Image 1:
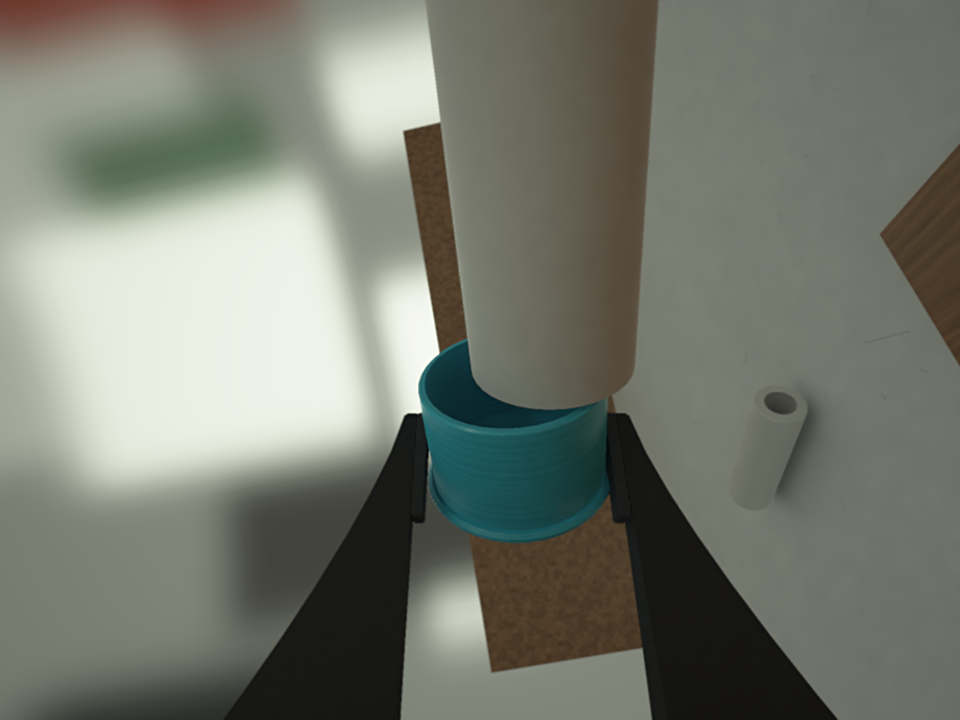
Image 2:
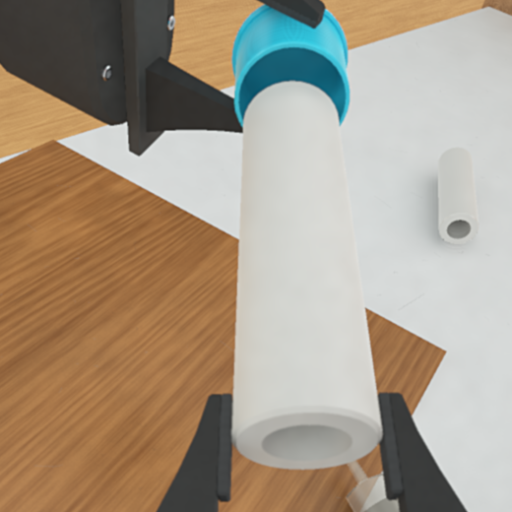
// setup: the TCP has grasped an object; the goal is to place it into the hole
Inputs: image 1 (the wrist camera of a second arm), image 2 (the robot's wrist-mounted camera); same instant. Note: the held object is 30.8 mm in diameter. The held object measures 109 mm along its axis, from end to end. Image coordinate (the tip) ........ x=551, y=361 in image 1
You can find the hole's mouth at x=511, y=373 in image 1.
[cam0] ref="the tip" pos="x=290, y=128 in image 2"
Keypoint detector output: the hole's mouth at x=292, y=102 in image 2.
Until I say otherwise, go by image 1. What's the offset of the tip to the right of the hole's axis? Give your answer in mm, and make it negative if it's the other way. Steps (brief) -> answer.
Tip at x=551, y=361, hole at x=511, y=373
Gap along the axis ≈ 1.1 mm
Pushed straight in, it lands at x=551, y=366
Its miss has a component of 40.6 px to the right
Scale that way ≈ 5.23 px/mm
Offset = 40.6 / 5.23 = 7.8 mm
Final answer: +7.8
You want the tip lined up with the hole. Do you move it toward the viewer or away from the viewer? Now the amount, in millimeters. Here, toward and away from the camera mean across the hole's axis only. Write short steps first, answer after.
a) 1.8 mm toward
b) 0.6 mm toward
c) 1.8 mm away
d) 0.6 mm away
Image 1: tip at x=551, y=361, hole at x=511, y=373
Image 2: tip at x=290, y=128, hole at x=292, y=102
Let g be the gap along the axis, d the offset away from image 1's camera, and s the offset to the right in image 1
s ≈ 7.8 mm
In image 1 it looks 1.7 mm out along the axis: 0.84 g + 0.54 d - 0.02 s = 1.7
In image 2 it looks -0.9 mm across the axis (right is positive): 0.94 d - 0.33 s = -0.9
Solving: g = 1.1 mm, d = 1.8 mm
Final answer: a
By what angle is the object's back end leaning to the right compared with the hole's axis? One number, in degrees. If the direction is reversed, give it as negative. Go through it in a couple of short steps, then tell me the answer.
Tip at x=551, y=361
50 mm back along its center line: x=541, y=62
If it were straight, that would be at x=541, y=62
The difference has a component of 0.0 px to the right
At about 7.1 px/mm, that's 0.0 / 7.1 = 0.0 mm
Its back end leans asin(0.0 / 50) = 0° that way
Final answer: 0
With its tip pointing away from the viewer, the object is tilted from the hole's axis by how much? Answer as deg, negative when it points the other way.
0
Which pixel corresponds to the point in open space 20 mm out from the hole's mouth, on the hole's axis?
x=503, y=275
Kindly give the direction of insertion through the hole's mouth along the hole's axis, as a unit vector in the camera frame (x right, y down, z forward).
[0.10, 0.85, 0.51]
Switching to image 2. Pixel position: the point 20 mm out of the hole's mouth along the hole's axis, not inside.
x=294, y=141
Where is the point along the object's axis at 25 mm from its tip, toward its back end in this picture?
x=293, y=178
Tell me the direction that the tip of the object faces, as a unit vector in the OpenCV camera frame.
[-0.01, -0.83, 0.56]
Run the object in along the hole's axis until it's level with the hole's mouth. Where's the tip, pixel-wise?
x=290, y=126
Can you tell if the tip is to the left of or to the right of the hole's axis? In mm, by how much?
0.8 mm left
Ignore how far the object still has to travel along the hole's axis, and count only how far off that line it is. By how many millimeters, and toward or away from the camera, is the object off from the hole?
7.9 mm away from the camera.
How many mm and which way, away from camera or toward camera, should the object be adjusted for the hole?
7.9 mm toward the camera.
